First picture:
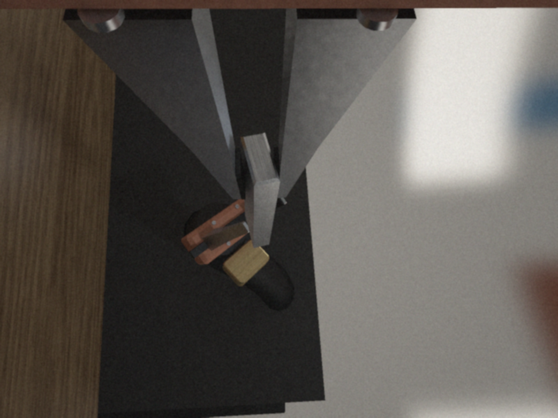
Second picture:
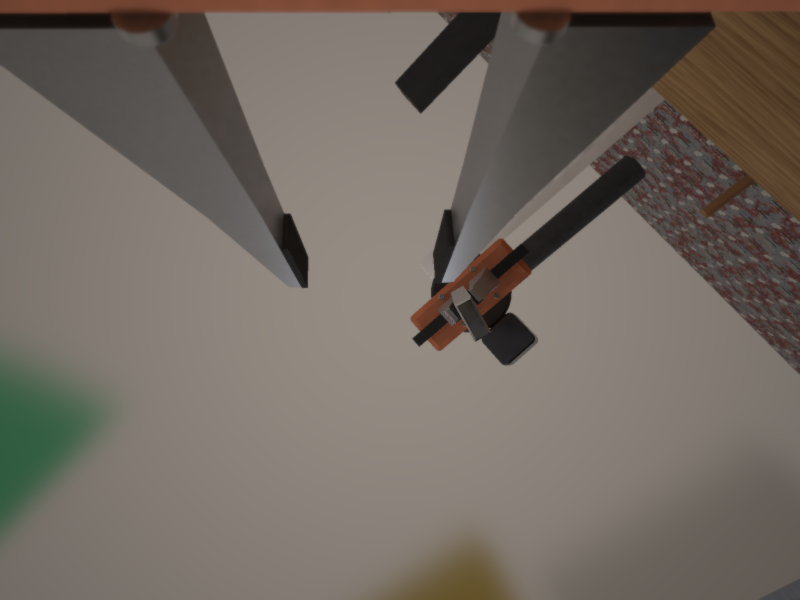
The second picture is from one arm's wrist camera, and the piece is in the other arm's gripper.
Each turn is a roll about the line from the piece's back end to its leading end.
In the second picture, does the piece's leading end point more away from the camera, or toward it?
toward

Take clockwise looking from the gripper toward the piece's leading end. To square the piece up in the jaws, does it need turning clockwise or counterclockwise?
clockwise

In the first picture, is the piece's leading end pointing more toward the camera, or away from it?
away

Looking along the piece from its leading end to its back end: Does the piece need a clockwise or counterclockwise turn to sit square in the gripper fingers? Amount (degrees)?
counterclockwise, 13 degrees

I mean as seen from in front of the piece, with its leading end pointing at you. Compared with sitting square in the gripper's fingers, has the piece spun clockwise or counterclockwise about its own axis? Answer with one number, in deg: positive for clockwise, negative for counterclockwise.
13

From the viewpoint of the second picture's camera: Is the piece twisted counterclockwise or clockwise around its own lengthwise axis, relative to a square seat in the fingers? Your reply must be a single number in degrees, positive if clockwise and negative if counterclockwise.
13
